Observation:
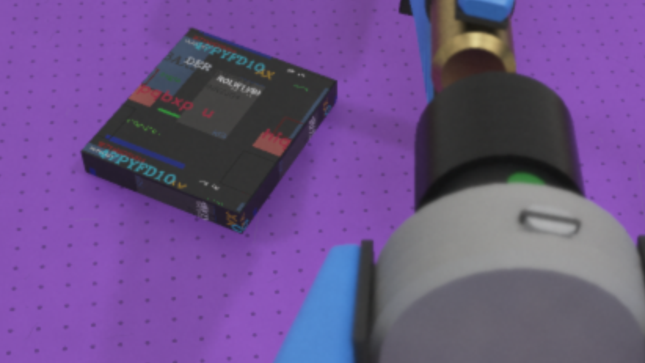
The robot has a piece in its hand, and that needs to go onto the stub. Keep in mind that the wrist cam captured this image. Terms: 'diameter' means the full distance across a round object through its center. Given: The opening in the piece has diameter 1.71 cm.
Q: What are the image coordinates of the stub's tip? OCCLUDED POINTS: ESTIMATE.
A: (473, 77)

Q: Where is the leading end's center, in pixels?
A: (494, 140)

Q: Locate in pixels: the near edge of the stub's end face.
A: (471, 47)

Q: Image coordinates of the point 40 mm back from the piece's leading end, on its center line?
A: (507, 306)

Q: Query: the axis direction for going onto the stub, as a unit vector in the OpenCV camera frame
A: [0.00, -0.67, 0.74]

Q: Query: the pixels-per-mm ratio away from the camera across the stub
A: 4.8

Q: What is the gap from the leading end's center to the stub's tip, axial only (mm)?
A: 24.4 mm

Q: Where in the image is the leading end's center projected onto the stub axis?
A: (477, 149)

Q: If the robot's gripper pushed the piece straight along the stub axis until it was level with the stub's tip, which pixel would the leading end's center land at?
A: (489, 68)

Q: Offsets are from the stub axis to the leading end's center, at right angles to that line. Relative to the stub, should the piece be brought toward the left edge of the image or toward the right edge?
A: It should be brought toward the left edge.

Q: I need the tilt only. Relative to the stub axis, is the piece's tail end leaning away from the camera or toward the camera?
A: away

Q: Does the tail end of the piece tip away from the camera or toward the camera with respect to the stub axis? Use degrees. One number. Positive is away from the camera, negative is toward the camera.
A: 3.0

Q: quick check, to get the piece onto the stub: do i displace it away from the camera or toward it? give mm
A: away from the camera, 1.7 mm

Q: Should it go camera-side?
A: No.

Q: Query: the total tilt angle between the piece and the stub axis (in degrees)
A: 3.0°
